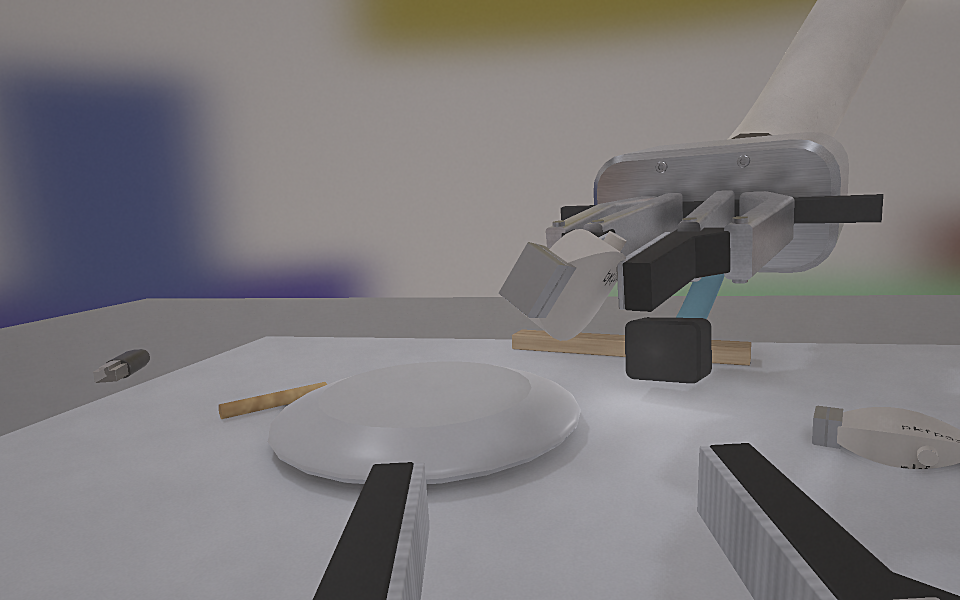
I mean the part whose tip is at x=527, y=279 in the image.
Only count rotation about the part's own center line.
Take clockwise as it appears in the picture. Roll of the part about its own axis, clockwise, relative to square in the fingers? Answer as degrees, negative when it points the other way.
31

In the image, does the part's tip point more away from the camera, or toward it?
toward
